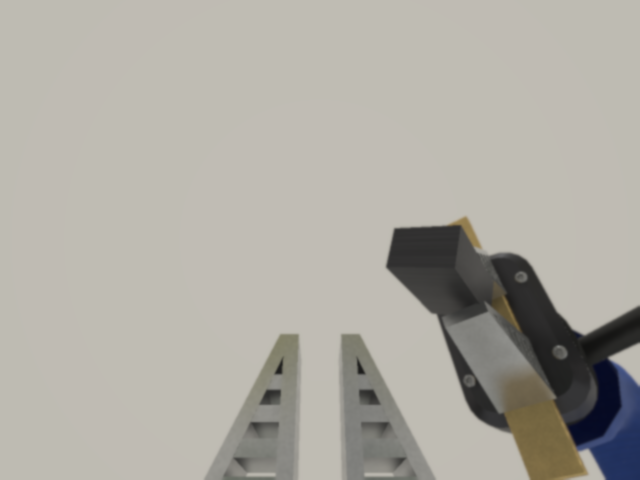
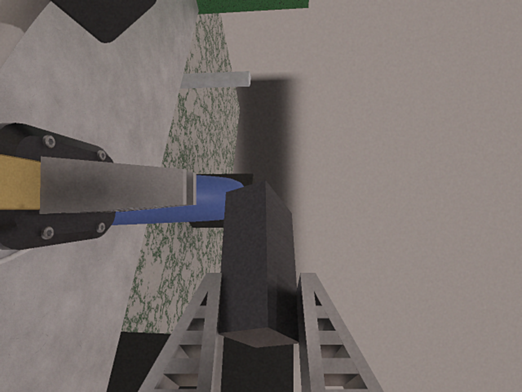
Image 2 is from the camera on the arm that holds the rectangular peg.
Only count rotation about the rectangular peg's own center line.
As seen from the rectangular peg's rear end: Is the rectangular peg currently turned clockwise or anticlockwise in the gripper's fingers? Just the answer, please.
anticlockwise

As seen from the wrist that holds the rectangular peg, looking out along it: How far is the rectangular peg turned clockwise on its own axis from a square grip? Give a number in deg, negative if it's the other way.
-26

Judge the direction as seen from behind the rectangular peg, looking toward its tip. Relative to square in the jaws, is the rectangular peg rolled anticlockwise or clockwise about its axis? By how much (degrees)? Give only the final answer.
26 degrees anticlockwise

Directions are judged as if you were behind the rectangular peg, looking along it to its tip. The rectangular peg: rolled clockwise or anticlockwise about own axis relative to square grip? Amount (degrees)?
26 degrees anticlockwise

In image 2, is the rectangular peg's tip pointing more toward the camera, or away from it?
away
